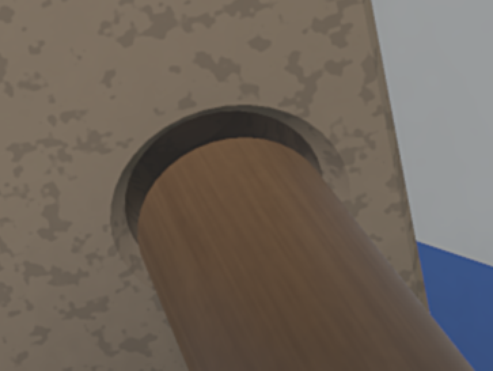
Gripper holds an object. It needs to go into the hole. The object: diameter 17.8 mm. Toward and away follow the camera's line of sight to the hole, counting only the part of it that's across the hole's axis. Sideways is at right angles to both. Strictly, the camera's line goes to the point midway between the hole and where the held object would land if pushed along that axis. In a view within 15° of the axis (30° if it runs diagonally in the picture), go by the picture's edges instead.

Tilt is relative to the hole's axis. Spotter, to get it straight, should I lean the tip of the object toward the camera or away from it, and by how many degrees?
Toward the camera, 2°
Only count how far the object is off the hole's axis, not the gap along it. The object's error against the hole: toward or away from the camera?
Toward
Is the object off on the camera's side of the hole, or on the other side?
the camera's side
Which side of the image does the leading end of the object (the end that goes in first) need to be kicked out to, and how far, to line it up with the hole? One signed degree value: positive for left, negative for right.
-3°
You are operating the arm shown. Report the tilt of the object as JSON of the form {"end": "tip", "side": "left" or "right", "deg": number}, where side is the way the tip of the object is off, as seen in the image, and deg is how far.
{"end": "tip", "side": "left", "deg": 3}
